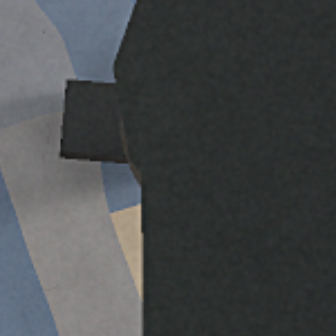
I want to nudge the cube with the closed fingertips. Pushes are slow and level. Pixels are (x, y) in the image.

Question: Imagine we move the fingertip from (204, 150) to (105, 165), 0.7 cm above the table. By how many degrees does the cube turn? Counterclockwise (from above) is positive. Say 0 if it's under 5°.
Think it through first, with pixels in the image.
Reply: In the image, it goes mostly left.
The center of mass is at (97, 122).
The push's line passes below the center of mass.
Pushing left, below the center of mass, turns it clockwise.
Answer: -34
